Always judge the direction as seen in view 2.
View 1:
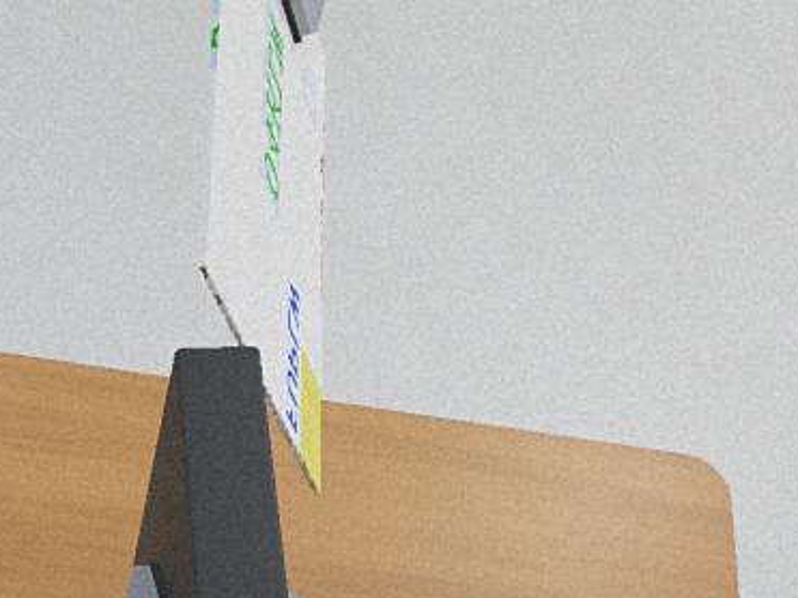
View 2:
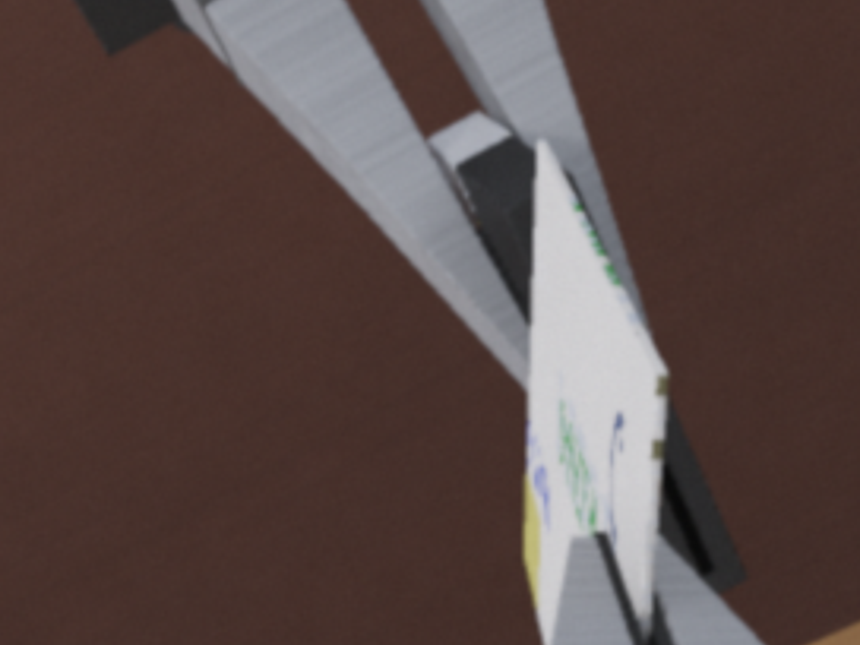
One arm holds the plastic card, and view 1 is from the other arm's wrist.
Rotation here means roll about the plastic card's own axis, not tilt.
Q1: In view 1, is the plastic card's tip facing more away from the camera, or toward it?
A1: toward
